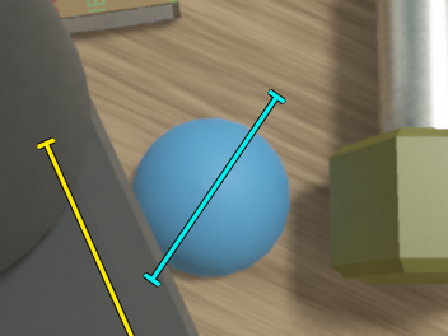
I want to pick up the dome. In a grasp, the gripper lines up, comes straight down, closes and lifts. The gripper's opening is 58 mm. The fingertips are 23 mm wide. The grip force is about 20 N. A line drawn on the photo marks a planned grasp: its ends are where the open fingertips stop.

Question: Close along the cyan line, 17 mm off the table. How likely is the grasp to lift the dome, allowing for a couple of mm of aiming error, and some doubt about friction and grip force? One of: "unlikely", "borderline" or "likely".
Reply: unlikely
